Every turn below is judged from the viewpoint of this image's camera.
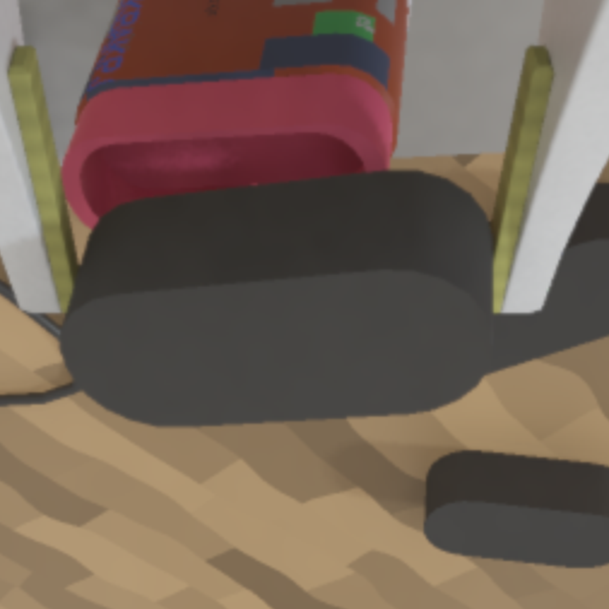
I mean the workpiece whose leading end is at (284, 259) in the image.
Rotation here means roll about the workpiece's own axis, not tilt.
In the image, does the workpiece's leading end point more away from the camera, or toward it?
Away

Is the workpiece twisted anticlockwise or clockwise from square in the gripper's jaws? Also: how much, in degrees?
Anticlockwise, 13 degrees
